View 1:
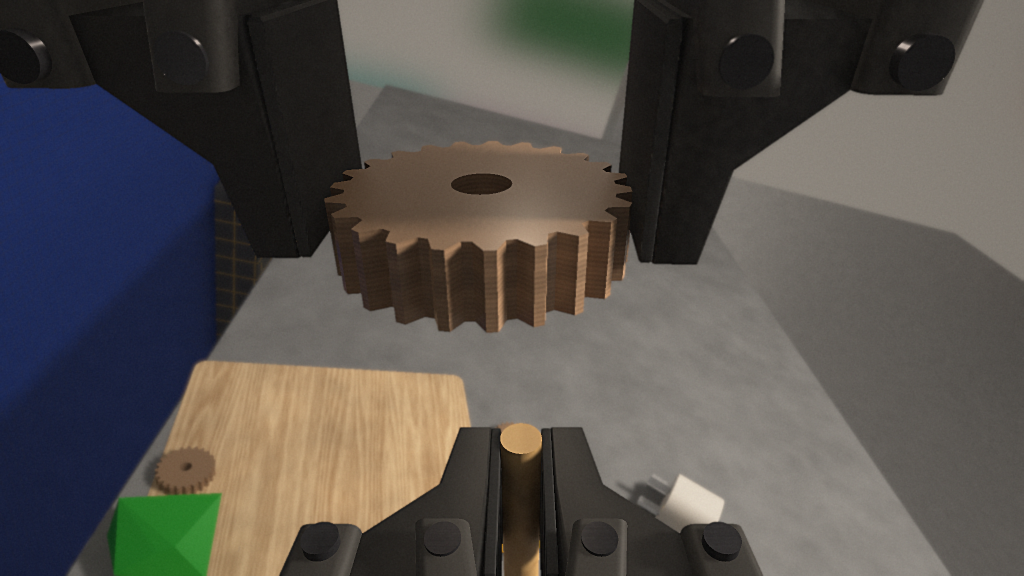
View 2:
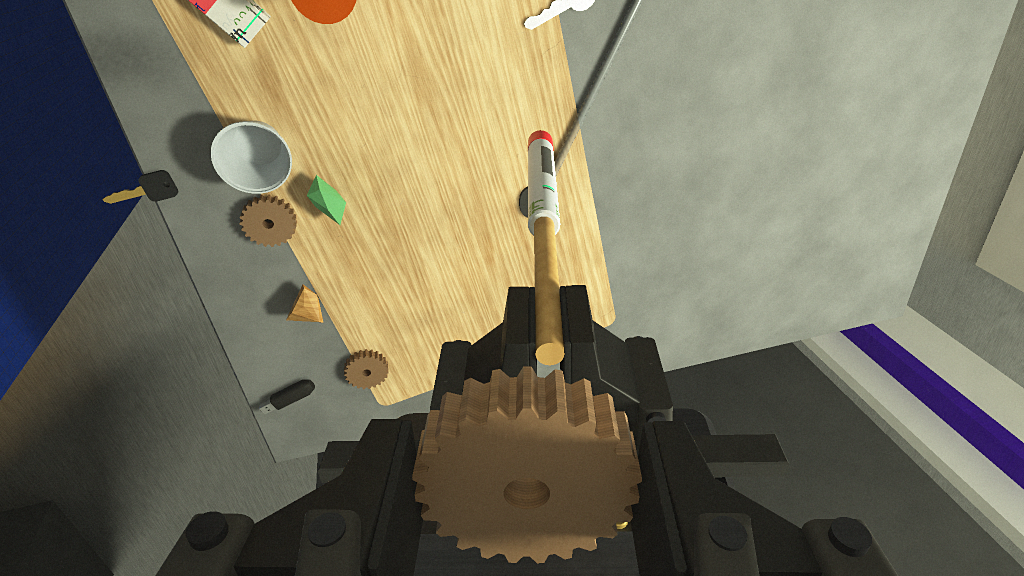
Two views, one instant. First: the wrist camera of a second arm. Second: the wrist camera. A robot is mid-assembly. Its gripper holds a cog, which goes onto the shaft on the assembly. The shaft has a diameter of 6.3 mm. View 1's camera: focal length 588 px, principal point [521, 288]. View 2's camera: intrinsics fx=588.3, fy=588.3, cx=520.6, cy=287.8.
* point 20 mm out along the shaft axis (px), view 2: [553, 421]

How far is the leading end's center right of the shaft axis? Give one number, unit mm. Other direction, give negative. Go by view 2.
-4.9

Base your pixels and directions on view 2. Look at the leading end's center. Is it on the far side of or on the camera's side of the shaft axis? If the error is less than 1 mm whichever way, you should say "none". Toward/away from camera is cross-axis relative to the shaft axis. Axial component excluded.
camera's side

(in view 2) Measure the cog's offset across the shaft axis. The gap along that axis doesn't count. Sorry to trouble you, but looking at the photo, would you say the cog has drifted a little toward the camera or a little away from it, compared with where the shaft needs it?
toward
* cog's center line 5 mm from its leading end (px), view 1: [482, 217]

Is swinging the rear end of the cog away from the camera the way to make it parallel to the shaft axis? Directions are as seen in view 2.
yes

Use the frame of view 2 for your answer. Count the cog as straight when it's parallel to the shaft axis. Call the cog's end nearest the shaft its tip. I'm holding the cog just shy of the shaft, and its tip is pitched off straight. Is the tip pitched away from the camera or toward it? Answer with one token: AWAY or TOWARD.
AWAY
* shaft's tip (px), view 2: [549, 354]
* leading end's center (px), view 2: [526, 449]
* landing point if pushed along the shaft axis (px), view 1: [490, 421]
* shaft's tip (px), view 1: [521, 438]
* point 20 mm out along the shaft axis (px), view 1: [521, 331]
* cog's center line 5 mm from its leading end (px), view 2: [526, 471]
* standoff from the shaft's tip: 30.0 mm
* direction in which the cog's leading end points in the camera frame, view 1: [0.00, 0.87, 0.50]
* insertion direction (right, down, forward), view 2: [0.01, -0.55, 0.84]
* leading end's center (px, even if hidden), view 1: [483, 253]
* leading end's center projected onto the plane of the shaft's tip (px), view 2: [527, 342]
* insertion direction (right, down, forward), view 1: [0.00, 0.85, 0.52]

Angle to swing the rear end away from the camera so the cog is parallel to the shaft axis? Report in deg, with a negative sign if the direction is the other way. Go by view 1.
-2

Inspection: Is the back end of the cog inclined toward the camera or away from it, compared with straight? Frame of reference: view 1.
The back end is inclined 2° away from the camera.
